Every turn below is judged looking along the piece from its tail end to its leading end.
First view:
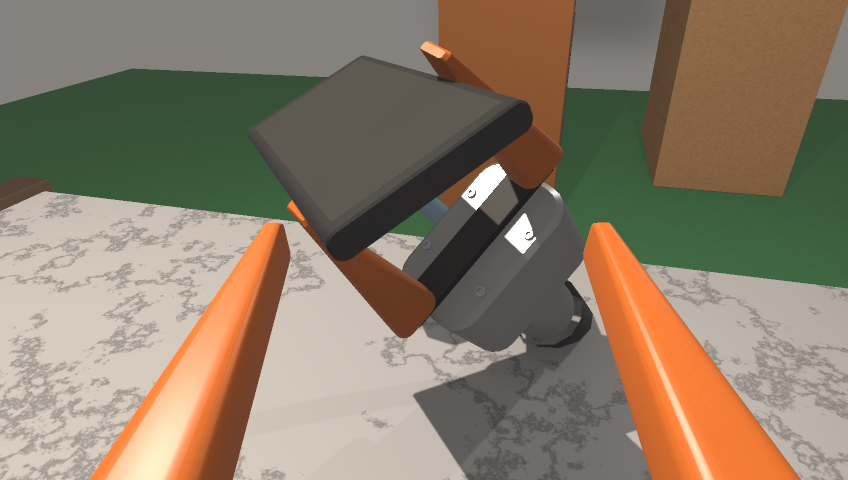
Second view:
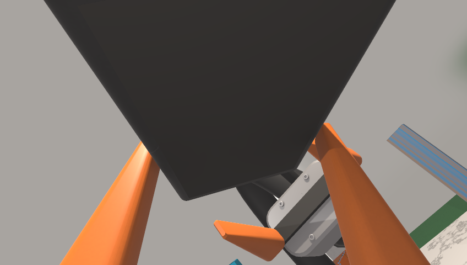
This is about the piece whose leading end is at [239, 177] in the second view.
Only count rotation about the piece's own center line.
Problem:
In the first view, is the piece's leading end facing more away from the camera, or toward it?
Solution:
Toward
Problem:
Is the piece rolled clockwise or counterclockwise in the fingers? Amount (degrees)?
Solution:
Counterclockwise, 16°
